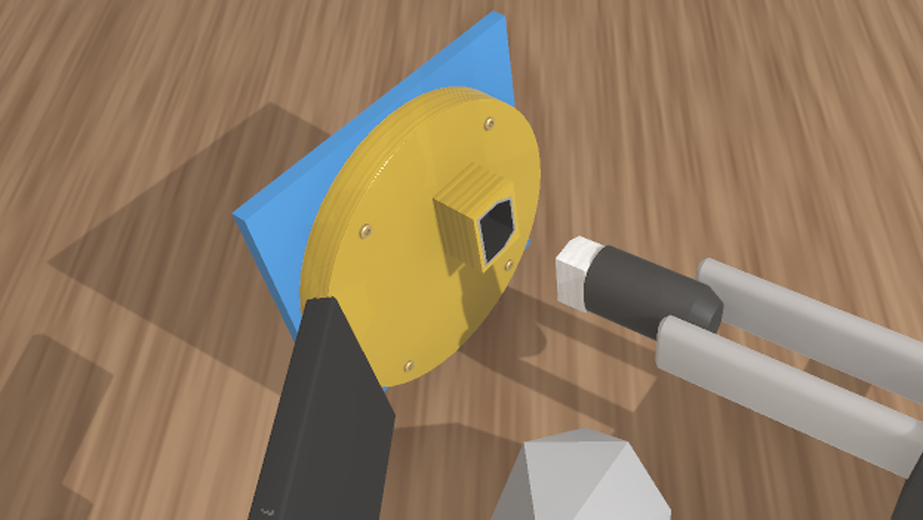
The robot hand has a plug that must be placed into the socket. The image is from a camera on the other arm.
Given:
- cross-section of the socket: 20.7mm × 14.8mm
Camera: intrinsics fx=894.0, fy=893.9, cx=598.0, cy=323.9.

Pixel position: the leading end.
(567,265)
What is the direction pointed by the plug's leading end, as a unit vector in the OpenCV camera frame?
[-0.87, -0.38, 0.31]
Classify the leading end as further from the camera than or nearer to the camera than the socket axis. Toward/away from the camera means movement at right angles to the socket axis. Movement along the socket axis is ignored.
Further
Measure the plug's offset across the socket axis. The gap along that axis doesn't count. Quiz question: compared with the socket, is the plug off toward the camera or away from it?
Away from it
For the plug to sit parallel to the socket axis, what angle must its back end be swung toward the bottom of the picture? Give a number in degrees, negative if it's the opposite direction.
5
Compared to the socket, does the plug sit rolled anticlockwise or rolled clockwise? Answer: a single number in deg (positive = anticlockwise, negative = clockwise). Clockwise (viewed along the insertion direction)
-1
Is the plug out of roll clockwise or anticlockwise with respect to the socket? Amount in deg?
1 deg clockwise
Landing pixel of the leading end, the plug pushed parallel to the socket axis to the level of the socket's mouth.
(503,230)
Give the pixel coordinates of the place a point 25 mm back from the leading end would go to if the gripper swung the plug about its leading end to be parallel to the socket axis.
(632,299)
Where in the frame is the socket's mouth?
(497,228)
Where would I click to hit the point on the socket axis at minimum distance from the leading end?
(563,263)
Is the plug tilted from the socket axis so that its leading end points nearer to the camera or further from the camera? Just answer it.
Nearer
